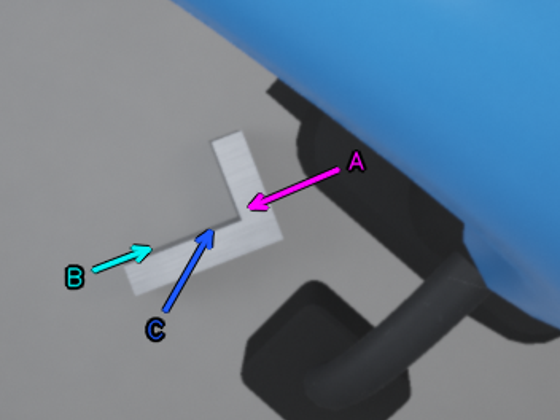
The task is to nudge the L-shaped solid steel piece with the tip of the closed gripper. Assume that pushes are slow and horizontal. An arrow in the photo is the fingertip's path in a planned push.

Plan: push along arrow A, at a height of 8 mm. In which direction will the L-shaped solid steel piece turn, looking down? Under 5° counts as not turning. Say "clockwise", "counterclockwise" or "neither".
neither
